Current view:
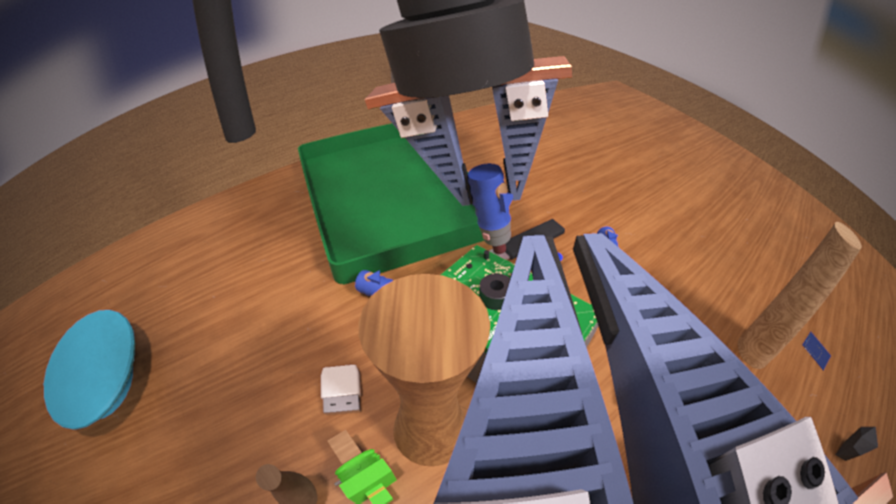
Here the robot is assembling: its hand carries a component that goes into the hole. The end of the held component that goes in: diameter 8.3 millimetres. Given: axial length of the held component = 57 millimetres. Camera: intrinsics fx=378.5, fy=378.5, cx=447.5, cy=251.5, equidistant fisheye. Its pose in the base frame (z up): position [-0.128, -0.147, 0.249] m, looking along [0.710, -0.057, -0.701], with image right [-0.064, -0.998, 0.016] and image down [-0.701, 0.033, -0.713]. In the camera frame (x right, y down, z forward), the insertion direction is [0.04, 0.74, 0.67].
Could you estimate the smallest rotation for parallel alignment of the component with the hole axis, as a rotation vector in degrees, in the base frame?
[11, -2, 0]
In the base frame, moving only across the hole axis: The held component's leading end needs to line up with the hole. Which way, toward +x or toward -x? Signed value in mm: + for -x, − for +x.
6.8
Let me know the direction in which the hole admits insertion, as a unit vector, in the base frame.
[-0.05, -0.05, -1.00]
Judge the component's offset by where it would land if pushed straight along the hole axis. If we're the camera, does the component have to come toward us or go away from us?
toward us
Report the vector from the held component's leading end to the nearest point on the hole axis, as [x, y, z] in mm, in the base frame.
[-6.8, 1.4, 0.3]
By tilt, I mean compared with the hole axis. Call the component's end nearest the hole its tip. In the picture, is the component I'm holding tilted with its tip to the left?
No
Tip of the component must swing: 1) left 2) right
1
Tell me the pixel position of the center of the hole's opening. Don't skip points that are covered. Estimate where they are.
[497, 285]
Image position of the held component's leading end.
[499, 250]
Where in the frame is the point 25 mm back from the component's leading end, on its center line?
[493, 218]
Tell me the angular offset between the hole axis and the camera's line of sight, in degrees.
43
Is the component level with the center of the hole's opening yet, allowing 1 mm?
No
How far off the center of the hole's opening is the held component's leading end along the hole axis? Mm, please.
24.7 mm
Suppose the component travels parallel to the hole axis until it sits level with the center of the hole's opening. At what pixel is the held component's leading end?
[497, 277]
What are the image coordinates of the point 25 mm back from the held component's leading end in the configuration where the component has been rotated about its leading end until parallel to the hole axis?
[501, 217]
